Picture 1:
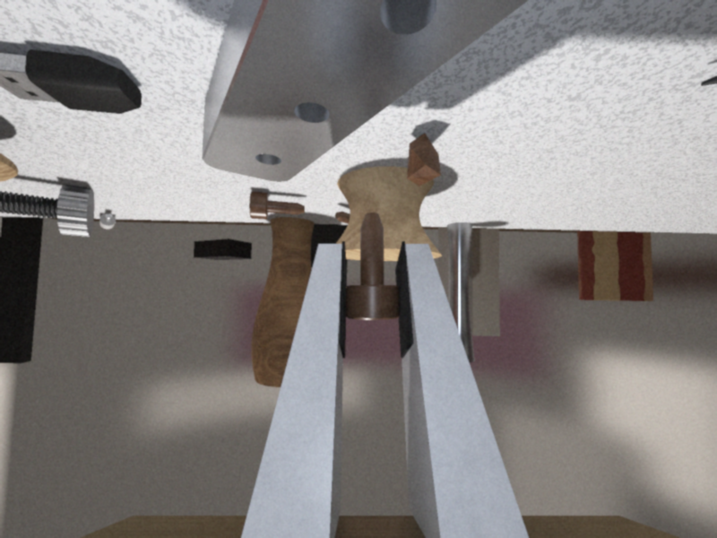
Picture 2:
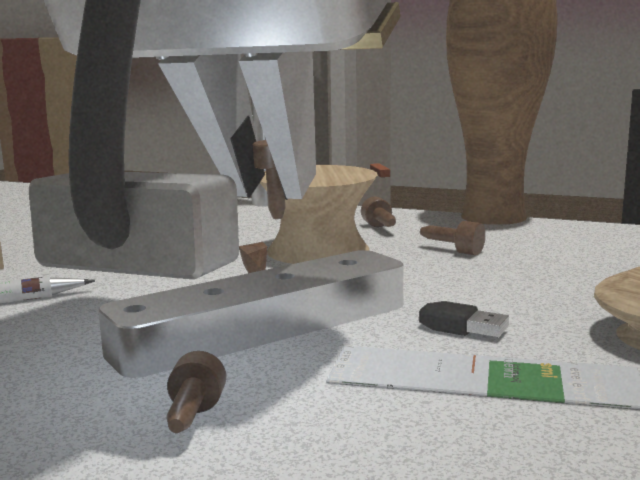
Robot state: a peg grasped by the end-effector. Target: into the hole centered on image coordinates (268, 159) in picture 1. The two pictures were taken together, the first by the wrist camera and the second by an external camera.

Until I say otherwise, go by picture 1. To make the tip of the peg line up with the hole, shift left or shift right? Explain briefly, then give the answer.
Tip at x=372, y=214, hole at x=268, y=159
Gap along the axis ≈ 15.5 mm
Pushed straight in, it lands at x=372, y=165
Its miss has a component of 104.5 px right
Scale that way ≈ 3.29 px/mm
Offset = 104.5 / 3.29 = 31.8 mm
Answer: left
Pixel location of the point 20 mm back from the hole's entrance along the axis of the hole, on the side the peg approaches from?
x=266, y=225
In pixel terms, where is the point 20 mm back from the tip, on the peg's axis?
x=372, y=279
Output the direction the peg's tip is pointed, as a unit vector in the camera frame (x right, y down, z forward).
[0.00, -1.00, 0.09]
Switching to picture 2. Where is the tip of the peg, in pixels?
x=277, y=218
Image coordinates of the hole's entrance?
x=348, y=262
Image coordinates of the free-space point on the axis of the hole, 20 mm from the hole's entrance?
x=347, y=213
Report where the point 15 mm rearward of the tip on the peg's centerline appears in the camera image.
x=275, y=182
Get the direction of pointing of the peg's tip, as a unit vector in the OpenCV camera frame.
[0.05, 0.96, 0.28]
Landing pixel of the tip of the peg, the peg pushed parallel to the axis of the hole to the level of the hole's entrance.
x=278, y=254
